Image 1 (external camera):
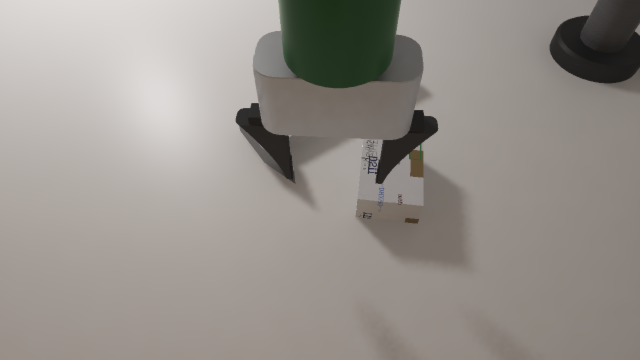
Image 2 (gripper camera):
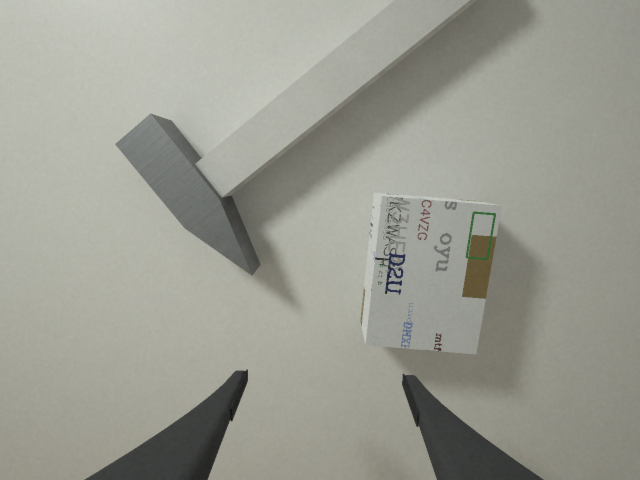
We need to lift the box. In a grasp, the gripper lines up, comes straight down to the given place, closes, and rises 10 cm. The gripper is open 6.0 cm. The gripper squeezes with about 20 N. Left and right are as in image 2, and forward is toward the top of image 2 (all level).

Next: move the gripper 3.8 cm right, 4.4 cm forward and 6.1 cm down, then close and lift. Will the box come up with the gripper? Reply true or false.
false

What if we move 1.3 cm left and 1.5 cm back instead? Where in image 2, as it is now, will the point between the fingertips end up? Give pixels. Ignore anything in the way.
(292, 412)

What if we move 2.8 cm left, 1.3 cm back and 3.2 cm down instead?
(268, 364)

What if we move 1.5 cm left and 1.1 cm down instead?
(289, 362)

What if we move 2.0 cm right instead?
(376, 378)

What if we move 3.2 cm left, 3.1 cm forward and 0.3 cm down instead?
(241, 298)

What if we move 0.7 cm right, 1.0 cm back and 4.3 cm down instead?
(339, 348)

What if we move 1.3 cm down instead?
(325, 361)
